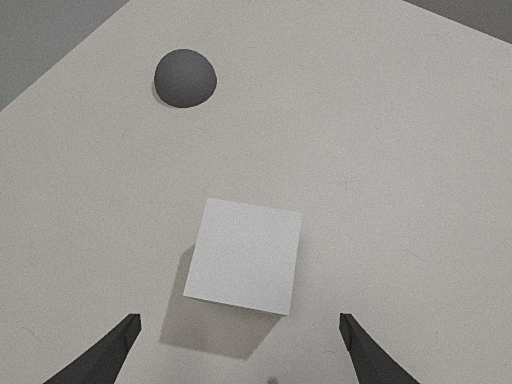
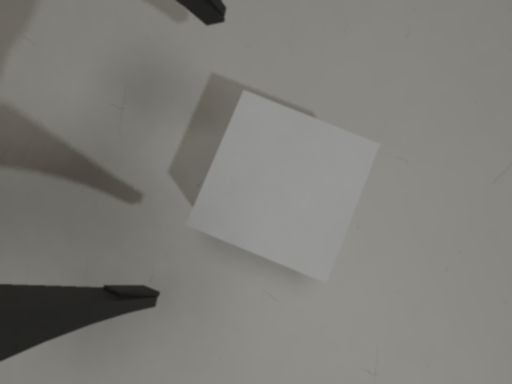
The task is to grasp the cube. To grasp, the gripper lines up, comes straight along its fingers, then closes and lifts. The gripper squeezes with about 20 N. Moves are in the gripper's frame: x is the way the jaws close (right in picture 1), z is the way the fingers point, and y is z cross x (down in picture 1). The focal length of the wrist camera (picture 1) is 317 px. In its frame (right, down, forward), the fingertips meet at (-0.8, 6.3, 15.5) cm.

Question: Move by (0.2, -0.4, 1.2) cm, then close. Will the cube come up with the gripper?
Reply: No

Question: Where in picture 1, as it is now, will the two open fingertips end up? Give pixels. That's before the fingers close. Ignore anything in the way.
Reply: (152, 299) and (336, 299)
